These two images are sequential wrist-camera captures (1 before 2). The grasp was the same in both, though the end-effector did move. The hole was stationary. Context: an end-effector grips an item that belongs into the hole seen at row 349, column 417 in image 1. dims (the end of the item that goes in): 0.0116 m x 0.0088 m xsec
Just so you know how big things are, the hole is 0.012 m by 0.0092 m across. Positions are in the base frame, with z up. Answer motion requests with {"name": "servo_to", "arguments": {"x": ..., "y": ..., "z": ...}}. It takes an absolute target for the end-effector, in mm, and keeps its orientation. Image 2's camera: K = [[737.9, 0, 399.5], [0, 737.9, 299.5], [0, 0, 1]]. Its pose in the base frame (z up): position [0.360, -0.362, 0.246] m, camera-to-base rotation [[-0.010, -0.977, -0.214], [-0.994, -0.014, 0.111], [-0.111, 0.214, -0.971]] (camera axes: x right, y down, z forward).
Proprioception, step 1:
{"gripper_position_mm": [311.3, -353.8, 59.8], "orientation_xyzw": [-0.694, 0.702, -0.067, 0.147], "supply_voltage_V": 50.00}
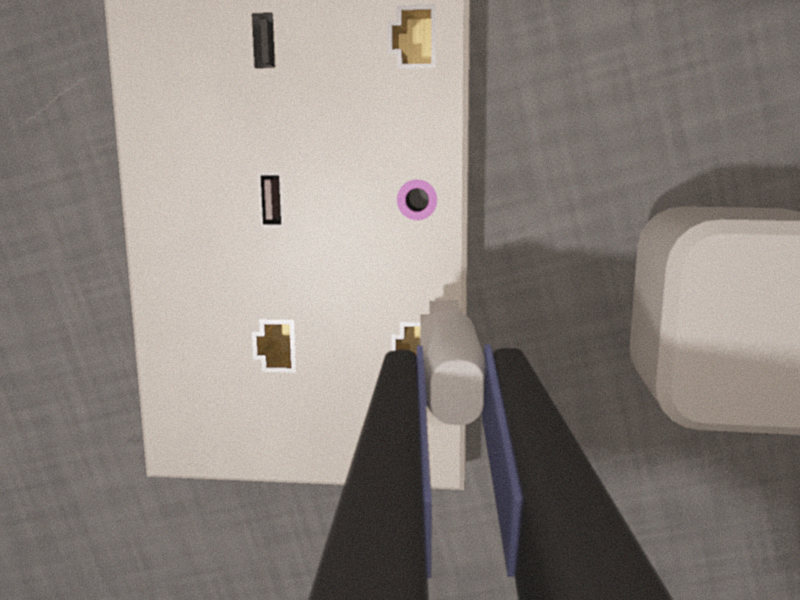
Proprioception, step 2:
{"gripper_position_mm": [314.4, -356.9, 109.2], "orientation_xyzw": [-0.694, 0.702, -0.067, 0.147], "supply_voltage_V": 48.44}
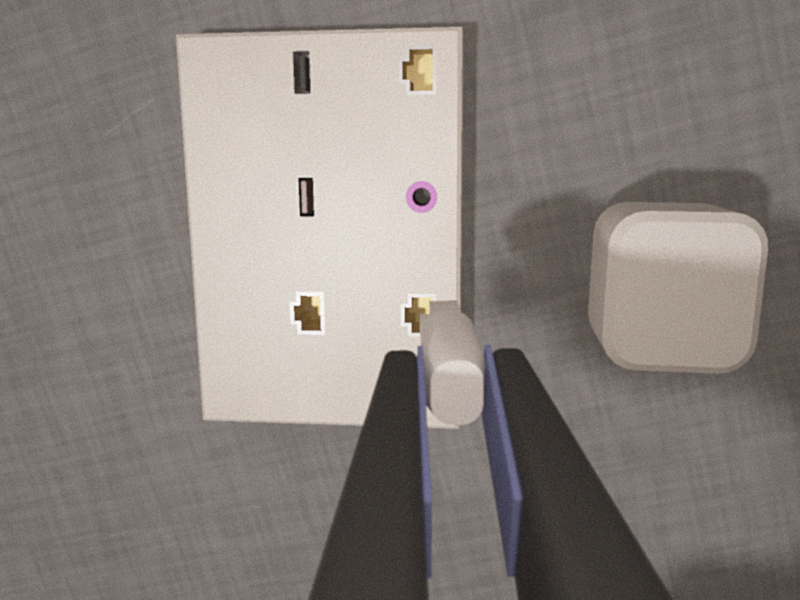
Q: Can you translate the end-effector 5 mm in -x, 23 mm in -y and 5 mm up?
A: {"name": "servo_to", "arguments": {"x": 309.4, "y": -379.9, "z": 114.2}}
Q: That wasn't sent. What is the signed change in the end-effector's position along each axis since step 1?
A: [3.1, -3.1, 49.4]
